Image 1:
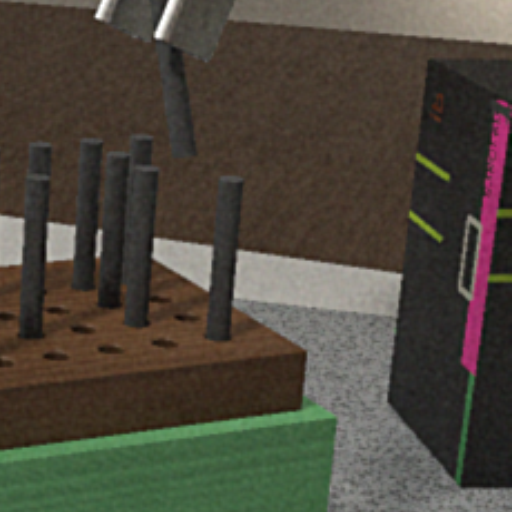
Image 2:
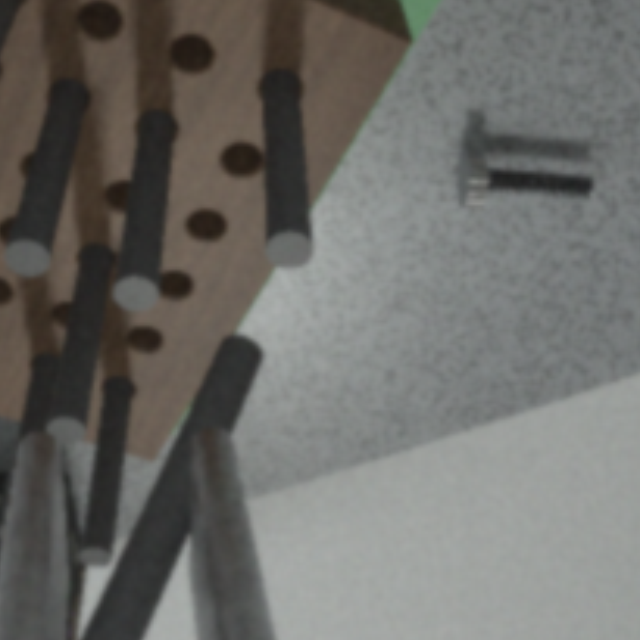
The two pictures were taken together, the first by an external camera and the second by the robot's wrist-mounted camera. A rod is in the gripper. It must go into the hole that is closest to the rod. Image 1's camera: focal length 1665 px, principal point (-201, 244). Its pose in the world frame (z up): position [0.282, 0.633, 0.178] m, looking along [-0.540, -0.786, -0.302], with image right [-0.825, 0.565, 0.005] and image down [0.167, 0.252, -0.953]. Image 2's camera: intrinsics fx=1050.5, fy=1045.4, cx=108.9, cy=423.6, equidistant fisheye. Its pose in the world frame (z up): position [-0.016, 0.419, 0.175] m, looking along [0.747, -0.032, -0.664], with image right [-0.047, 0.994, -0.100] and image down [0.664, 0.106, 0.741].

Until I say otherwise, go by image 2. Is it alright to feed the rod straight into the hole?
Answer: No. Tilt the rod's back end 16 deg to the right, pivoting on its leading end. Move the rod 1.6 mm away from the viewer. Then push it straight in.
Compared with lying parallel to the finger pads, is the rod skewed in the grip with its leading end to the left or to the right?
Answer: right
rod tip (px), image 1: (185, 156)
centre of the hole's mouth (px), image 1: (165, 342)
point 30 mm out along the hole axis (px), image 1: (176, 191)
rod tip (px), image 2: (241, 352)
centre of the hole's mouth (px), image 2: (242, 160)
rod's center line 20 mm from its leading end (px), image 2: (173, 503)
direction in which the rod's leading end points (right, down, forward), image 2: [0.37, -0.70, 0.62]
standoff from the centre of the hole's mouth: 36.4 mm
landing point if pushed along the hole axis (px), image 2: (243, 149)
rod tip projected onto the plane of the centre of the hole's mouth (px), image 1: (170, 340)
